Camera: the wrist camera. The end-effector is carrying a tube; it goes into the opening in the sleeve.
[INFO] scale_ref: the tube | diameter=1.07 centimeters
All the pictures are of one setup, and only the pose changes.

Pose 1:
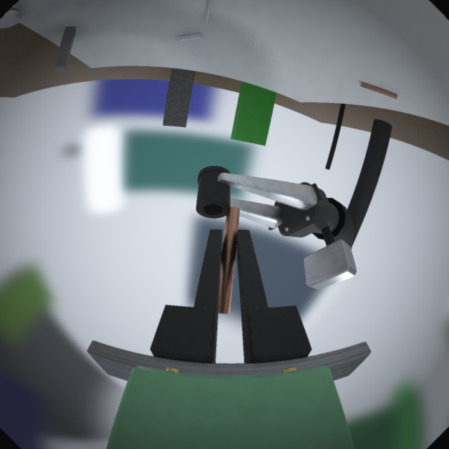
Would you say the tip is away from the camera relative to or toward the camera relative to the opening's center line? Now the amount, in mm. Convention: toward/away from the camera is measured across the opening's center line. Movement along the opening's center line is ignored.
1.8 mm toward

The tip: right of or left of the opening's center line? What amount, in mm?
16.9 mm right

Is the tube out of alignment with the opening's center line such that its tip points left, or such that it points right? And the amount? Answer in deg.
5° right

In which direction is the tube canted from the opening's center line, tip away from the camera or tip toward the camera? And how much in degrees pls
4° toward

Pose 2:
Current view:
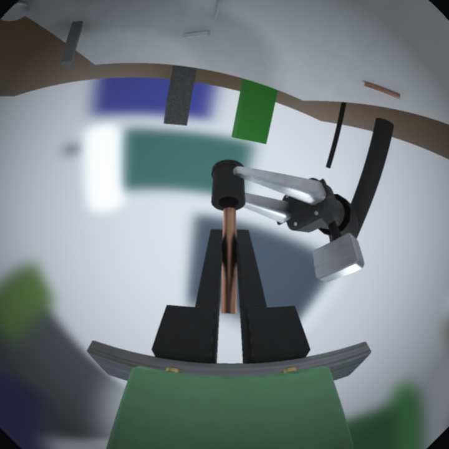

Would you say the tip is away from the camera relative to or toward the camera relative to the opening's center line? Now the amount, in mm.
1.6 mm away

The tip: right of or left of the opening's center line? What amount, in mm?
1.1 mm right

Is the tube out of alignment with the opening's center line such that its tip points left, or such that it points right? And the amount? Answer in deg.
0°

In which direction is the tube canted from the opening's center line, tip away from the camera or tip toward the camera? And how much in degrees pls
0°

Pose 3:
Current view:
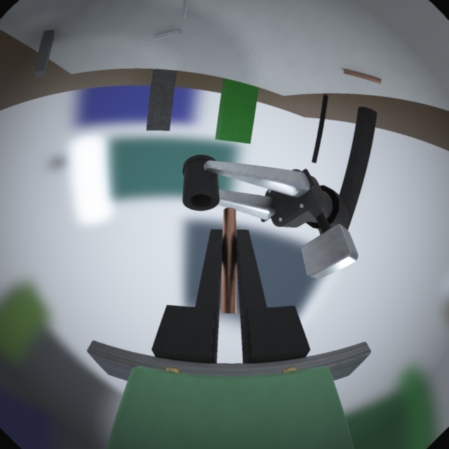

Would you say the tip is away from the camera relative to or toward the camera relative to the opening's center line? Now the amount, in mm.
14.2 mm away

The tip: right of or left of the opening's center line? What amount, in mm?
22.4 mm right

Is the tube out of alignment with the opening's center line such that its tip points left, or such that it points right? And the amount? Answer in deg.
5° right

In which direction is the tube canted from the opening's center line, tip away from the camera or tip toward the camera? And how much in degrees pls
0°

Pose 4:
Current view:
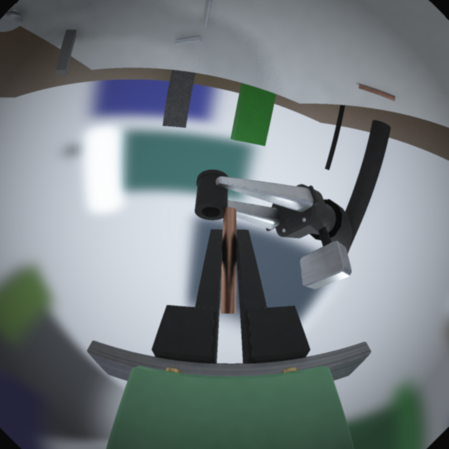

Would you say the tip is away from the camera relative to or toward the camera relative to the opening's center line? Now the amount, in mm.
7.5 mm toward

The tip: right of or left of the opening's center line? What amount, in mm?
15.8 mm right

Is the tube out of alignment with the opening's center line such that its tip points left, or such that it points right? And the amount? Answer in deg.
0°

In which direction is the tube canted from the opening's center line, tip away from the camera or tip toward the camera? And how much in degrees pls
2° toward

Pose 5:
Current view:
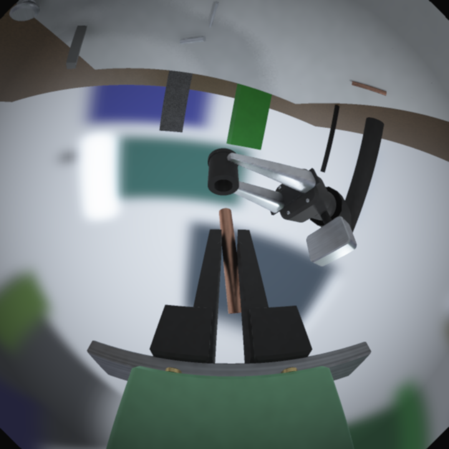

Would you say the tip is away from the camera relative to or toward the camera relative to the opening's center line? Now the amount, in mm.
1.4 mm away

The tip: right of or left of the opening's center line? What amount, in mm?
1.3 mm right

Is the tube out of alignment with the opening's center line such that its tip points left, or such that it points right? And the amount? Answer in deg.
5° left

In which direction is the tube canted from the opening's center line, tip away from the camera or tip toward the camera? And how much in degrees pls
1° away
